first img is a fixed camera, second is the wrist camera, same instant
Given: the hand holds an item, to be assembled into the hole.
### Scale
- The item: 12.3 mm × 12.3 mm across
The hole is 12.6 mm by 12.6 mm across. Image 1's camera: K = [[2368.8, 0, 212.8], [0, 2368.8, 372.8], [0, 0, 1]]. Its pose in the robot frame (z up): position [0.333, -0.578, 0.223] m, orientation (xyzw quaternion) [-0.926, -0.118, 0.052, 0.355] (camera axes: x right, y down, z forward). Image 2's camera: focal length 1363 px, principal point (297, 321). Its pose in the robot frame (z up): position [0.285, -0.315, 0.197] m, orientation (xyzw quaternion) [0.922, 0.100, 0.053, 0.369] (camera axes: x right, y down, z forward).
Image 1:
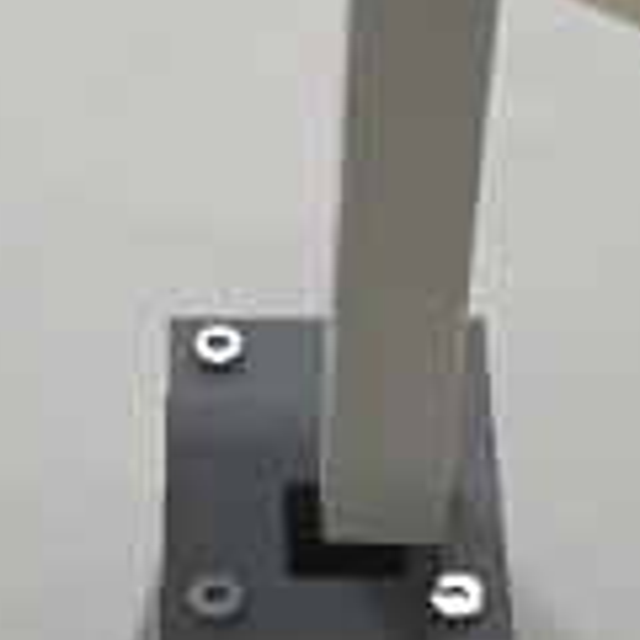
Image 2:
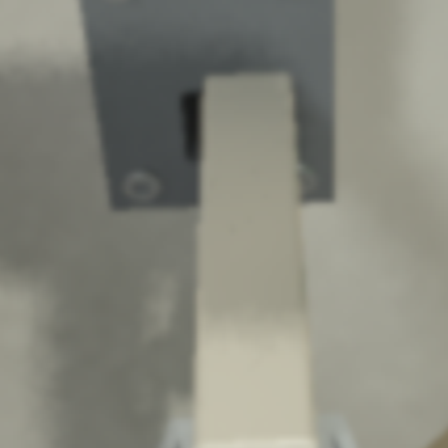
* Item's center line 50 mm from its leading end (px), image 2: (254, 326)
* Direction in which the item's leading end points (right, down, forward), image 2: [-0.04, -0.61, 0.79]

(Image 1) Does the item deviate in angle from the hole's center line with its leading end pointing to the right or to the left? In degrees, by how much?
0°
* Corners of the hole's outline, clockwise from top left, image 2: (178, 91), (266, 88), (270, 159), (186, 162)

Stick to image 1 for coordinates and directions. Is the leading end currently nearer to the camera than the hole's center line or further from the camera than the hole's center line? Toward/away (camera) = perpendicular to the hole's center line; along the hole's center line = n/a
Further

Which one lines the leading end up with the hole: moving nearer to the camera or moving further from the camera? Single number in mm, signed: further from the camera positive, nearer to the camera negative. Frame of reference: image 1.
-3.3
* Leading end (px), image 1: (381, 501)
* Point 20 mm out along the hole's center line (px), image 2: (223, 214)
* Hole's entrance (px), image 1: (345, 529)
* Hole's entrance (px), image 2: (225, 126)

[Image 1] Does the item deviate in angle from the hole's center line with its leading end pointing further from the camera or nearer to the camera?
Nearer
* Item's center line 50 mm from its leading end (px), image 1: (411, 98)

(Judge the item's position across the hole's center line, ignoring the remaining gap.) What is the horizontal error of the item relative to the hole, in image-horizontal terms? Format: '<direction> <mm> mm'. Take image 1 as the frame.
right 3.4 mm

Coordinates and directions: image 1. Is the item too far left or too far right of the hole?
right
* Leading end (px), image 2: (249, 112)
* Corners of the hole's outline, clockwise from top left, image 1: (283, 481), (404, 481), (410, 579), (284, 579)
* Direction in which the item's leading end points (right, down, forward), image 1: [-0.01, 0.75, 0.67]
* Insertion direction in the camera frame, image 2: [-0.02, -0.69, 0.72]
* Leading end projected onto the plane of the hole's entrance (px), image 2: (249, 108)
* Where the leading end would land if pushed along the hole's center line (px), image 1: (380, 506)

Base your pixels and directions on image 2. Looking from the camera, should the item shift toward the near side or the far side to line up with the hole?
Far side

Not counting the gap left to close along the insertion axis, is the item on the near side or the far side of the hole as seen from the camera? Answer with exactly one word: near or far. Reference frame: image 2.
near
